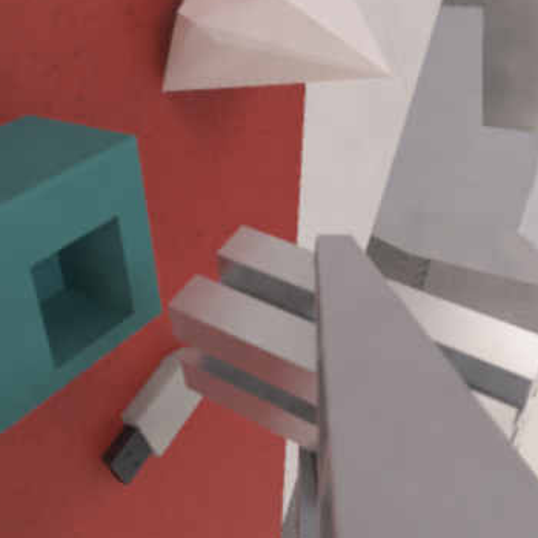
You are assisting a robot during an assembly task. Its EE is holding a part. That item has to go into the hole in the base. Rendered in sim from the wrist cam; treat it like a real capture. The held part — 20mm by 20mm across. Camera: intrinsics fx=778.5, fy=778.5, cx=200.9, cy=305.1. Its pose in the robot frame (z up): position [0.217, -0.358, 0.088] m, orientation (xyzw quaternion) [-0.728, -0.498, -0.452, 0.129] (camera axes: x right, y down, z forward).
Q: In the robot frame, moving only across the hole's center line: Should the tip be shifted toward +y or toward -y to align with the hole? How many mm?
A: 3 mm -y

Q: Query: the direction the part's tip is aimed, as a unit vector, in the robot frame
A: [-0.12, -0.02, -0.99]

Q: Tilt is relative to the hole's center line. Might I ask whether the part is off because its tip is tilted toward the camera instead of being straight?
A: Yes

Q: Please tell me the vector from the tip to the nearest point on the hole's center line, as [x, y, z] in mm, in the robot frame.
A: [3.3, -3.3, 0.0]

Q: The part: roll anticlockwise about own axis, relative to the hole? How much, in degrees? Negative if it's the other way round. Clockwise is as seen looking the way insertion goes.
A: 12

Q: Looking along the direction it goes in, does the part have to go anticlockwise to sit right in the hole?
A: No

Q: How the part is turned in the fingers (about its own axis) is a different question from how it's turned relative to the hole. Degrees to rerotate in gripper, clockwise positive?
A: +12°

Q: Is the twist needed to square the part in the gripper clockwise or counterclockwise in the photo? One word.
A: clockwise

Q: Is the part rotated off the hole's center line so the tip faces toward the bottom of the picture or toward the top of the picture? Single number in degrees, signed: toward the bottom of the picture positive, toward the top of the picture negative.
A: -5

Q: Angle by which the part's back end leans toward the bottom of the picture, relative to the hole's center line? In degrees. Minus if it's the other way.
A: 5
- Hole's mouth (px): (86, 292)
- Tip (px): (213, 307)
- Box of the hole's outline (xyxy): [29, 215, 134, 370]
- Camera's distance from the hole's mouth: 14.3 cm
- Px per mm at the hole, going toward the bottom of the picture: 5.5
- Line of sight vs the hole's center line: 48°
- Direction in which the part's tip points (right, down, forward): [-0.80, -0.36, 0.48]
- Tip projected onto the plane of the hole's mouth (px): (96, 268)
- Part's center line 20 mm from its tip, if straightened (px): (321, 343)
